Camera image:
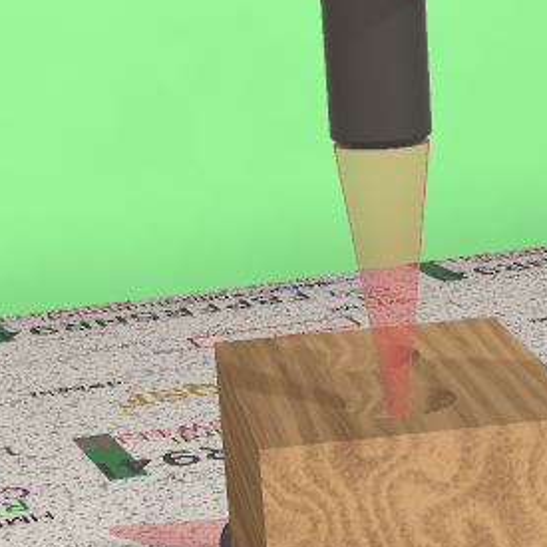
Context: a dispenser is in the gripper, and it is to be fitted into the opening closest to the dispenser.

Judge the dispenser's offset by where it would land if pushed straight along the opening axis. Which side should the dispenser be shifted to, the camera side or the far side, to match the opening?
The far side, 6.7 mm.
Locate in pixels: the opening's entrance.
x=397, y=400
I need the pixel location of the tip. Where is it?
x=397, y=414
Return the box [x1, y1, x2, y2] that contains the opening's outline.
[339, 385, 456, 417]
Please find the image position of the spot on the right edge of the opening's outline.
x=456, y=397
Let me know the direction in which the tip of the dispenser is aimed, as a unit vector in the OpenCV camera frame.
[0.05, 0.94, 0.32]
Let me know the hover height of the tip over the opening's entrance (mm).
0.2
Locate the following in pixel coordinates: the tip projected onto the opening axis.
x=397, y=399
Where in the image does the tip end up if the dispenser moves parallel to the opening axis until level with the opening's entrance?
x=397, y=415
